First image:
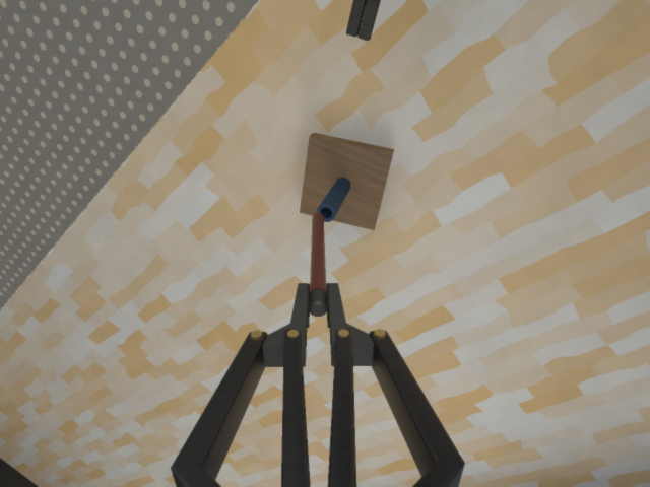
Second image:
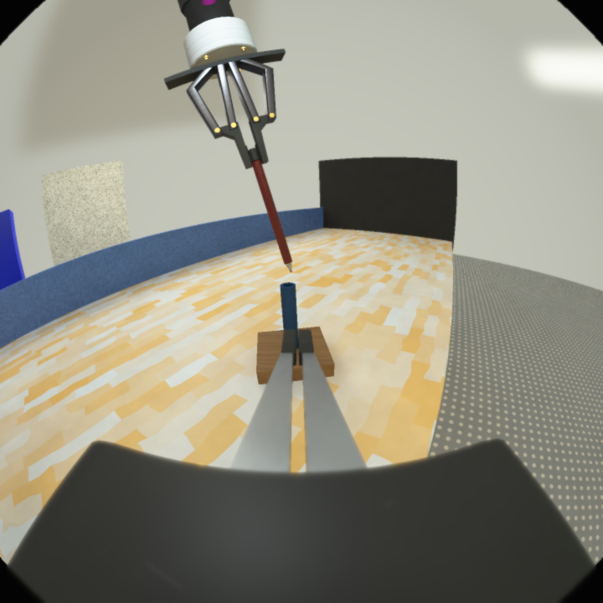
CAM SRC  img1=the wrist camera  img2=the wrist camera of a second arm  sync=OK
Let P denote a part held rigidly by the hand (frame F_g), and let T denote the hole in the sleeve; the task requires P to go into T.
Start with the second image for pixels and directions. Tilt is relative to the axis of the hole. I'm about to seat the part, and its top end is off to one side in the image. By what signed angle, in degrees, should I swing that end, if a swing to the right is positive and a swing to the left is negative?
13.7°
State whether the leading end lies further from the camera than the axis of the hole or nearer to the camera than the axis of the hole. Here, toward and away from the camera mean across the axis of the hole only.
Nearer
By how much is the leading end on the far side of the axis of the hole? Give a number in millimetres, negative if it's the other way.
-5.8
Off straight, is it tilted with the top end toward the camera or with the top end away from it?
Top toward
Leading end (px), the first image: (317, 211)
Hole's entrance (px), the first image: (326, 213)
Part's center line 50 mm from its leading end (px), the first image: (317, 239)
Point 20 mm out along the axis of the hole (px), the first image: (320, 222)
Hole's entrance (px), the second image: (287, 285)
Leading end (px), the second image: (291, 272)
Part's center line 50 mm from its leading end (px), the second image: (276, 226)
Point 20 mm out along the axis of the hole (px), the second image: (286, 267)
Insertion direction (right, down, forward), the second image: [0.04, 0.91, 0.40]
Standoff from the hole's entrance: 15.3 mm
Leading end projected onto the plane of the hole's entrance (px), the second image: (292, 286)
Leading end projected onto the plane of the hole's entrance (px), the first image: (322, 205)
